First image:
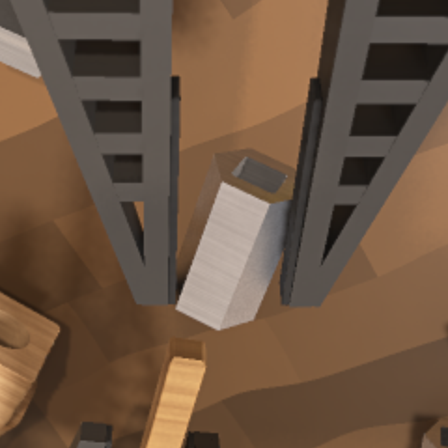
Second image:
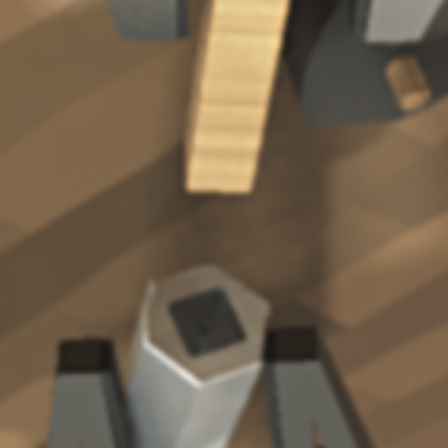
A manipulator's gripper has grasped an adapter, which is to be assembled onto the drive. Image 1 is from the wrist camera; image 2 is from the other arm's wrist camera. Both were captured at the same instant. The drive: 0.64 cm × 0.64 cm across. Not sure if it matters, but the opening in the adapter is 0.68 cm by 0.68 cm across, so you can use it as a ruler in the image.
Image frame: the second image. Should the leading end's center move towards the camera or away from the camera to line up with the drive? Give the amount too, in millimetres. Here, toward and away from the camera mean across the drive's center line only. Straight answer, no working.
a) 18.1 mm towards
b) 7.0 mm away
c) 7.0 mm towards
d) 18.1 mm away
b
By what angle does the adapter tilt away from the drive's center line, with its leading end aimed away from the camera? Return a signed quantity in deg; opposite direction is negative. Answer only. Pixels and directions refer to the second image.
-2
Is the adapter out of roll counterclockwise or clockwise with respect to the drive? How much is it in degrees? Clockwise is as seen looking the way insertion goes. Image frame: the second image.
clockwise, 24°
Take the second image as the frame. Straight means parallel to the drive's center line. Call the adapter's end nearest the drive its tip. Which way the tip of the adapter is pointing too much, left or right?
It points too much to the right.
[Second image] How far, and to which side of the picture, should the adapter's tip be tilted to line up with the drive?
5° to the left
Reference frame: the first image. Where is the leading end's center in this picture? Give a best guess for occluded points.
(210, 300)
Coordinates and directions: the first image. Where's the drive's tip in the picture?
(188, 349)
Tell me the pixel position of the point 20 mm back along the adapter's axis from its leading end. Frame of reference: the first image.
(252, 194)
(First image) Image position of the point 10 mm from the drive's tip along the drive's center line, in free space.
(201, 306)
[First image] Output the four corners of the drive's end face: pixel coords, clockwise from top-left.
(173, 336), (203, 340), (204, 362), (173, 357)
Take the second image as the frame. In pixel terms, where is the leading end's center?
(206, 321)
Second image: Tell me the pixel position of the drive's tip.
(217, 168)
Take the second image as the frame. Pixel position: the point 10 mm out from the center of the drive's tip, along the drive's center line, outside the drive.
(208, 222)
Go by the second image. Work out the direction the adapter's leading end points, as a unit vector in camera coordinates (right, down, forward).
[0.15, -0.60, -0.79]
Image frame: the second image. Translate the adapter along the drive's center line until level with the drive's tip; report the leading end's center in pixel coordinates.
(223, 231)
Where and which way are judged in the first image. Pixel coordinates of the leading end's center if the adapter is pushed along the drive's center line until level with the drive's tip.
(187, 379)
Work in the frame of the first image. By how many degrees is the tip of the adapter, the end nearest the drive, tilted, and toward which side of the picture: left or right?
4° to the left
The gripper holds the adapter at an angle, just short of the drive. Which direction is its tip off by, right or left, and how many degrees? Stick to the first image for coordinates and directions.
Left, 4 degrees
